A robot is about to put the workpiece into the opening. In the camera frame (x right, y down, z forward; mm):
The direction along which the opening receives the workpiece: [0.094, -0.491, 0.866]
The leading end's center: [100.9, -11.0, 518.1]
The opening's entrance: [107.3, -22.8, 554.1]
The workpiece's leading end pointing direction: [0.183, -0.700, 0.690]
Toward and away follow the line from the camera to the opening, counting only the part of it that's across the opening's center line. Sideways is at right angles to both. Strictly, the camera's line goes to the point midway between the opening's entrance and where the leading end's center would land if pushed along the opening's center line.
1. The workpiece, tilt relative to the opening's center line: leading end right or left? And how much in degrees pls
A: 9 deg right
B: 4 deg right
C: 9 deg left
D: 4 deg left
A
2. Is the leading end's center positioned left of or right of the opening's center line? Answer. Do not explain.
left
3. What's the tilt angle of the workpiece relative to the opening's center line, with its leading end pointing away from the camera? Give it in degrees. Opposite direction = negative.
-14
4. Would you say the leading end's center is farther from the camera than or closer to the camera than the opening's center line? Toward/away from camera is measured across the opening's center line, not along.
closer
